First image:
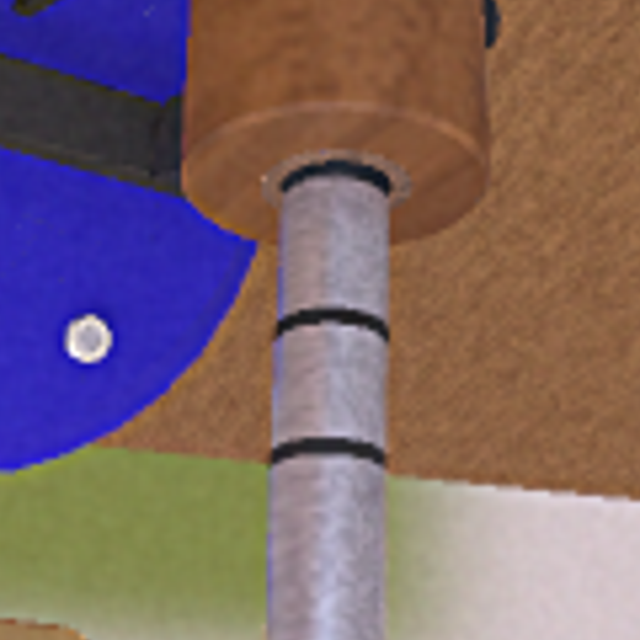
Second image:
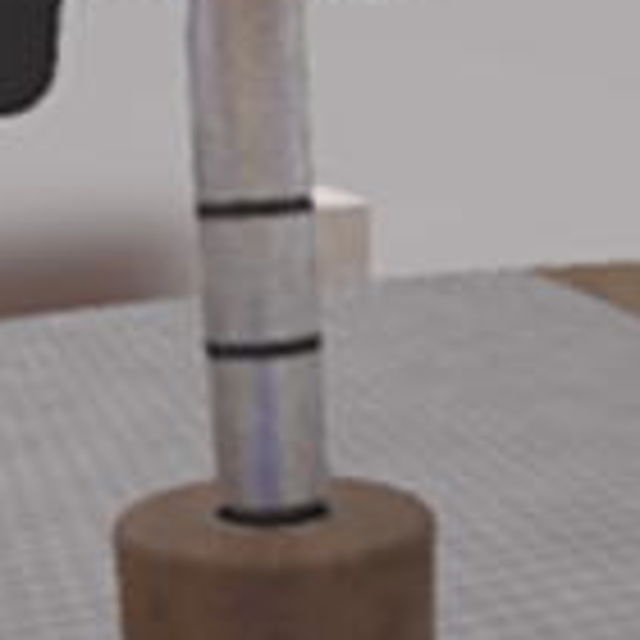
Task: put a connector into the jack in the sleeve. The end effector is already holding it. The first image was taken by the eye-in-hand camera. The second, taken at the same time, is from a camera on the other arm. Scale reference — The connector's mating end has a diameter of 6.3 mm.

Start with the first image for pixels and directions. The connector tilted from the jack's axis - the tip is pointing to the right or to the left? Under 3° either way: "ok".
ok

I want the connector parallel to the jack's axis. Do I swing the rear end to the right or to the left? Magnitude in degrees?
right, 2°

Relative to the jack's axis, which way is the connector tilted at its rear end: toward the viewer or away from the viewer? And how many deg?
toward, 1°
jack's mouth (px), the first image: (336, 187)
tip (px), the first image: (336, 190)
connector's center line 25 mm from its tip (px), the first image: (325, 609)
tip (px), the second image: (274, 508)
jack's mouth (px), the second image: (273, 512)
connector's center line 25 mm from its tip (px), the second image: (246, 59)
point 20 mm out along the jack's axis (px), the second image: (264, 154)
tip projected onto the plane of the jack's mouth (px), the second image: (274, 511)
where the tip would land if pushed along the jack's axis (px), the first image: (336, 187)
